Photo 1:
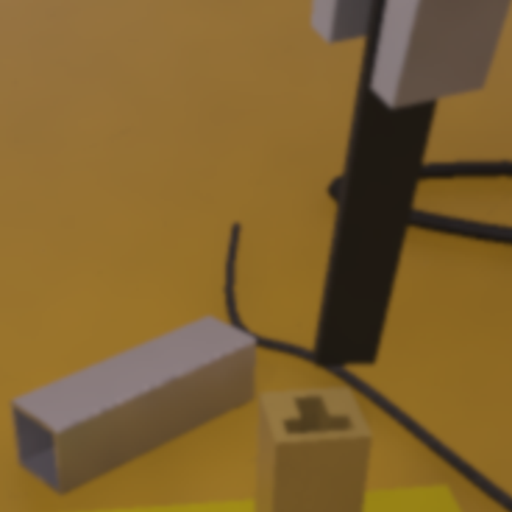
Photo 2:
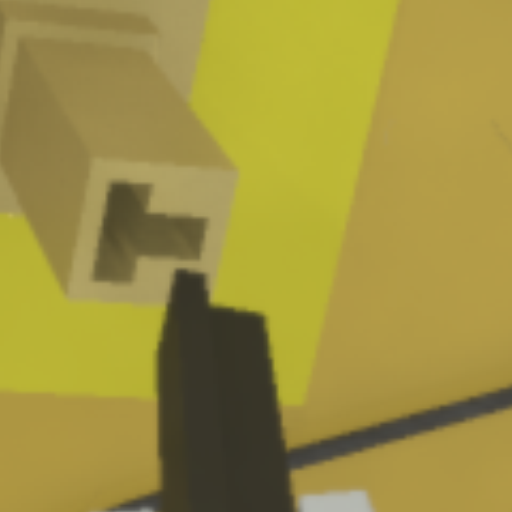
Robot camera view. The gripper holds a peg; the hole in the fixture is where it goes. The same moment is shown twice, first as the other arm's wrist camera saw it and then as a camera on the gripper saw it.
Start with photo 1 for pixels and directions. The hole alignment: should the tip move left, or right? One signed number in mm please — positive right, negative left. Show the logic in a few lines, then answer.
Tip at (339, 346), hole at (313, 413)
Gap along the axis ≈ 10.2 mm
Pushed straight in, it lands at (334, 397)
Its miss has a component of 19.2 px right
Scale that way ≈ 5.65 px/mm
Offset = 19.2 / 5.65 = 3.4 mm
Answer: -3.4

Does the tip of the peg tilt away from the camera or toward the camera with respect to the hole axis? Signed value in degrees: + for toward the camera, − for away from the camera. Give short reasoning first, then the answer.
If it were straight, the peg would be seen about 62° from end-on
It's seen about 49° from end-on
Its tail end leans 62 - 49 = 13° toward the camera, so its tip points away from the camera
Answer: -13

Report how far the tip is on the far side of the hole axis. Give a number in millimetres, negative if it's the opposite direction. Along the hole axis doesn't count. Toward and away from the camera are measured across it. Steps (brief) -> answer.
Photo 1: tip at (339, 346), hole at (313, 413)
Photo 2: tip at (213, 319), hole at (152, 235)
Let g be the gap along the axis, d the offset away from photo 1's camera, and s the offset to the right in photo 1
s ≈ 3.4 mm
In photo 1 it looks 11.9 mm out along the axis: 0.85 g + 0.52 d - 0.01 s = 11.9
In photo 2 it looks 0.7 mm across the axis (right is positive): 0.57 d - 0.82 s = 0.7
Solving: g = 10.3 mm, d = 6.1 mm
Answer: 6.1

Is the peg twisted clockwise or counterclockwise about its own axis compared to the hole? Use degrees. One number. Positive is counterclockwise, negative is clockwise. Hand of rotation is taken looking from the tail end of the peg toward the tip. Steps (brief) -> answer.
Across its tip, its midline runs from (310, 347) to (369, 344)
Matched to the hole, that would run from (310, 348) to (368, 344)
So it's rolled about 1° clockwise
Answer: -1

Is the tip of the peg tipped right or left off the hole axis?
left

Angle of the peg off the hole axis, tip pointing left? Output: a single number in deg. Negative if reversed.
4

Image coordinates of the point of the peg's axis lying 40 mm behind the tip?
(381, 134)

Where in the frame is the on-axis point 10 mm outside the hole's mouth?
(318, 363)

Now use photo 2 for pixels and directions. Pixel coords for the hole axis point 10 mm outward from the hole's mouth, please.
(176, 273)

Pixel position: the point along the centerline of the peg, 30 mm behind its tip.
(226, 455)

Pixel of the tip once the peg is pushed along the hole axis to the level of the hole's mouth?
(187, 279)

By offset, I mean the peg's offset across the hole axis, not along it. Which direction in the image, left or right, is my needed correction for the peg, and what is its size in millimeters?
Left, 3.8 mm

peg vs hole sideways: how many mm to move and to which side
3.8 mm, left

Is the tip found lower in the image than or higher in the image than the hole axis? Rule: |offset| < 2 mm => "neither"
lower

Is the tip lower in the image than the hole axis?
yes
